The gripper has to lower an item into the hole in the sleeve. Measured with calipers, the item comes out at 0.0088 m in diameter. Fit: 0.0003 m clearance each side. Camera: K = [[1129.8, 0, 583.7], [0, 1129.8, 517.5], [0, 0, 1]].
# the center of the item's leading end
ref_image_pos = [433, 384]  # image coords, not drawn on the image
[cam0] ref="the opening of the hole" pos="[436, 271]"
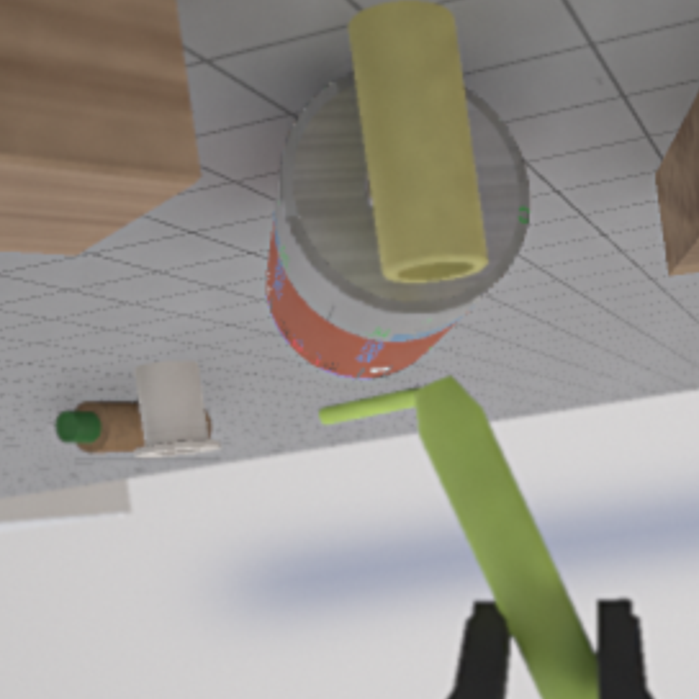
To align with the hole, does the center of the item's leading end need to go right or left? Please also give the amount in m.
0.0023 m right
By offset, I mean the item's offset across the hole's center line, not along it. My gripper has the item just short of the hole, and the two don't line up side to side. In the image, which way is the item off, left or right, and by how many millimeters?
Left, 2.3 mm
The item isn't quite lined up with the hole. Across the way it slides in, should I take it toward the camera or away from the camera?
toward
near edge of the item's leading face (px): [432, 381]
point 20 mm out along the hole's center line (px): [458, 434]
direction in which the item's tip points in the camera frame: [-0.42, -0.91, -0.03]
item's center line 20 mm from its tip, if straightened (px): [455, 542]
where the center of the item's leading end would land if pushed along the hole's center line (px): [418, 280]
